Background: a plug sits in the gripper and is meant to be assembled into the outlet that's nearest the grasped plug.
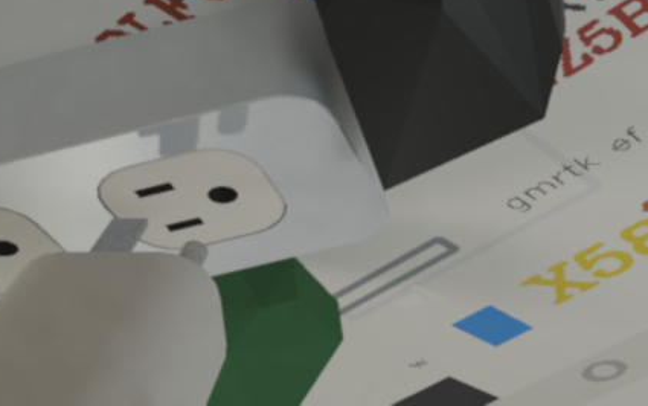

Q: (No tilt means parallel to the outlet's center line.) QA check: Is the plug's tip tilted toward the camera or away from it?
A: The tip is tilted 18.7° away from the camera.
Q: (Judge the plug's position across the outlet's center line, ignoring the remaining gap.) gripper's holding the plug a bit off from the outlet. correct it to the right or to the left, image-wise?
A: to the right
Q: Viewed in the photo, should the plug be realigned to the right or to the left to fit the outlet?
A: Right
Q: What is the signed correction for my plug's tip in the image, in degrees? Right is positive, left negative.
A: -13.3°
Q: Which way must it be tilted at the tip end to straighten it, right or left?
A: left
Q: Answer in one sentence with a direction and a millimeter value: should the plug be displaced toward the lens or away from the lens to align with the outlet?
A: It should be displaced 2.9 mm away from the lens.
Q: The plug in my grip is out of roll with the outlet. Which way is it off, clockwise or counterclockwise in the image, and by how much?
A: Clockwise, by 13.9°.
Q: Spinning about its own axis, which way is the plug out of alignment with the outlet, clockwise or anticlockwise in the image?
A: It's out clockwise.
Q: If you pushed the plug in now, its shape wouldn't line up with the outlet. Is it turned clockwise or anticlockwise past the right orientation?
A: It's turned clockwise past it.
